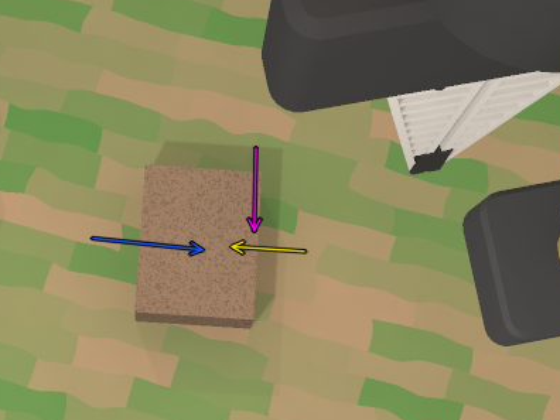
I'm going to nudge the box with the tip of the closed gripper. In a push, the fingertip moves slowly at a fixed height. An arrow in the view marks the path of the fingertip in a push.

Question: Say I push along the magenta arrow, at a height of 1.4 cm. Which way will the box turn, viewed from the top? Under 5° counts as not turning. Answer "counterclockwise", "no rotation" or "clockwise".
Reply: clockwise
